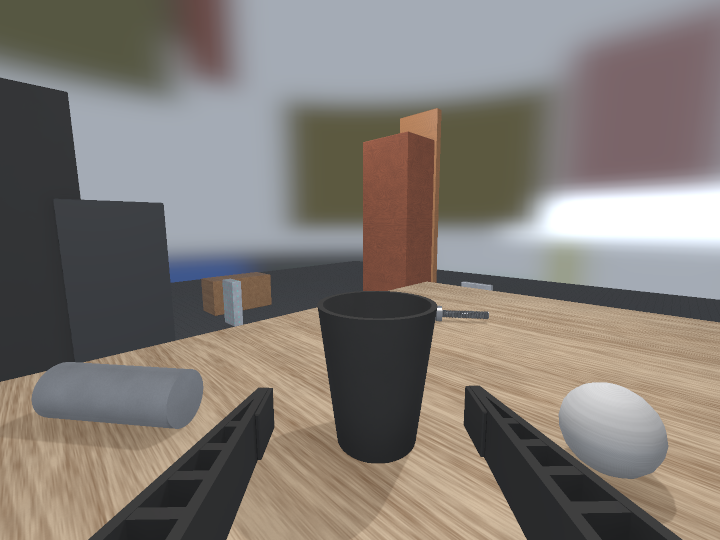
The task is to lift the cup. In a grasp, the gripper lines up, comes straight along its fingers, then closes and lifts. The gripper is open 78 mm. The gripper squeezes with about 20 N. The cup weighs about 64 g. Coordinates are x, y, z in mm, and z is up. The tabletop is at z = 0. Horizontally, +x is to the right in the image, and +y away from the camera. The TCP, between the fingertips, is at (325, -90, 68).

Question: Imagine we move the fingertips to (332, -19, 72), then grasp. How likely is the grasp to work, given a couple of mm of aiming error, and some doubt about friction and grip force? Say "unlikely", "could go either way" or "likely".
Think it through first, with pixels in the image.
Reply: Open fingertips: (314, 337) and (439, 336)
Their height above the table: 72 mm
Way in: clear.
The fingers overlap it by 28 mm from their tips.
Width at the pads: 70 mm
Once gripped, the pads press on it about 20° from head-on.
Weight: about 64 g
Center of mass: (376, 374)
The pads can hold that.
Answer: likely

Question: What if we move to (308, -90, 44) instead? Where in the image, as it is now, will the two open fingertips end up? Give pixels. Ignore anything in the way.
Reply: (235, 462) and (421, 460)

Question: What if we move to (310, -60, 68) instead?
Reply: (260, 374) and (416, 372)

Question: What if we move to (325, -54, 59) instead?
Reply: (293, 385) and (441, 384)

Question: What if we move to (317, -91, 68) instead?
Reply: (255, 408) and (446, 406)
